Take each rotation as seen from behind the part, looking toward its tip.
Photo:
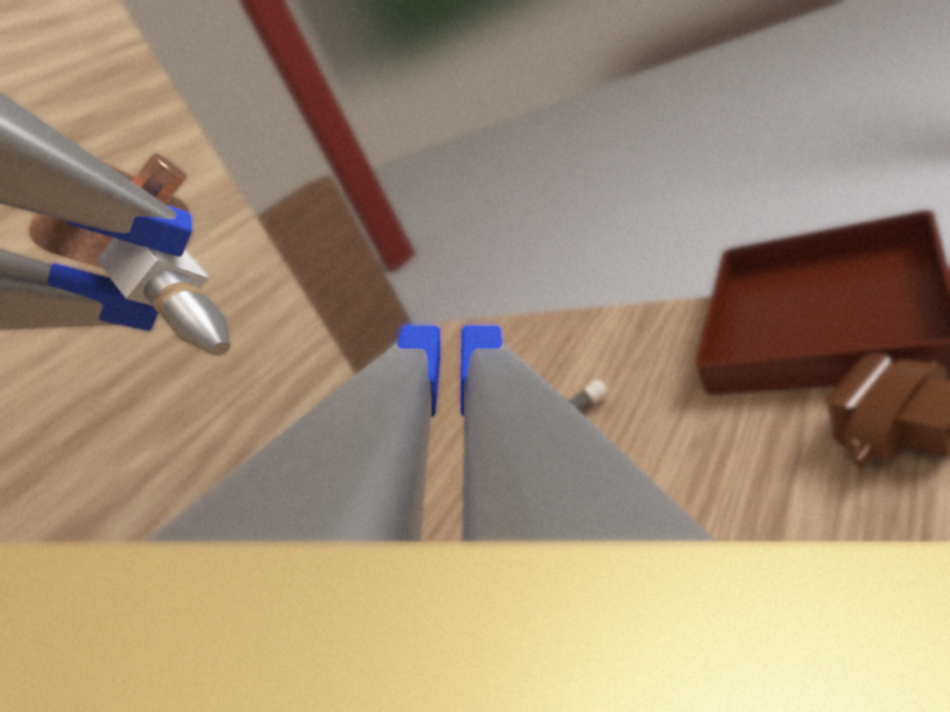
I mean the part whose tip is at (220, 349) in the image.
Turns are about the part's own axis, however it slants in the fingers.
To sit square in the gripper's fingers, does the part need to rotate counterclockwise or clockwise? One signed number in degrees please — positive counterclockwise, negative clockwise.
-19
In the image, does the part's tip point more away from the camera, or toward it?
toward
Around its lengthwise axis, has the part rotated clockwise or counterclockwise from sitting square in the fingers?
counterclockwise
